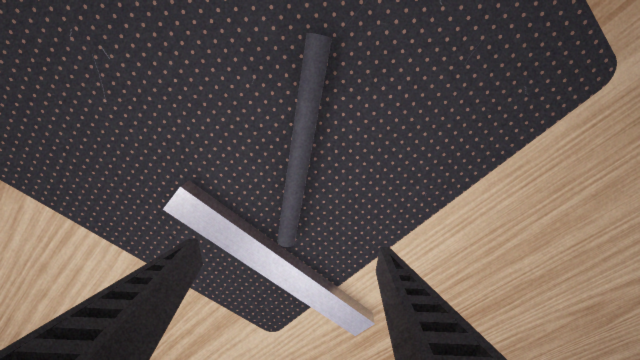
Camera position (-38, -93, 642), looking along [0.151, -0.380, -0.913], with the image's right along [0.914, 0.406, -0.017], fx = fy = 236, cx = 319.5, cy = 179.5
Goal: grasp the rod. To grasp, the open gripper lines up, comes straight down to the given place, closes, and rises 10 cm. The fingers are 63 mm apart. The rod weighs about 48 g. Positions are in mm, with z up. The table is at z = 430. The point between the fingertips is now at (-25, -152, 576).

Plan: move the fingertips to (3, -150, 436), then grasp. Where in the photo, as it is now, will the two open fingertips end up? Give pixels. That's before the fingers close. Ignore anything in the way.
(304, 154) and (373, 157)

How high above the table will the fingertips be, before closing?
6 mm

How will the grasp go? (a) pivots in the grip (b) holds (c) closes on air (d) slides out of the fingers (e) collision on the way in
e

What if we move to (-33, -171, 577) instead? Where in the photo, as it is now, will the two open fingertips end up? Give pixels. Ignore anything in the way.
(168, 282) and (335, 289)

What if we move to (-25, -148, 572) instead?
(208, 236) and (381, 243)

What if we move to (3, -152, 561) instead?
(280, 249) and (426, 255)
